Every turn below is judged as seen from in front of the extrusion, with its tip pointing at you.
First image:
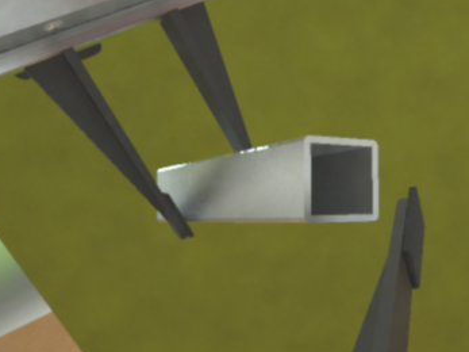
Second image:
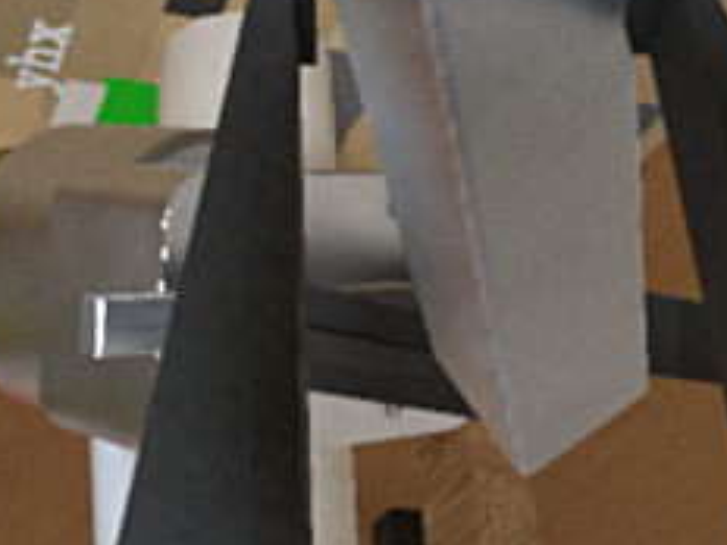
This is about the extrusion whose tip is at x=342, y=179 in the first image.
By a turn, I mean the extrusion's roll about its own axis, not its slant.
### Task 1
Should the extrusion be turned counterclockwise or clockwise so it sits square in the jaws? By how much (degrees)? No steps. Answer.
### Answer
30 degrees counterclockwise
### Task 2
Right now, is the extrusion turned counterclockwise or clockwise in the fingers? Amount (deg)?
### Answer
30 degrees clockwise
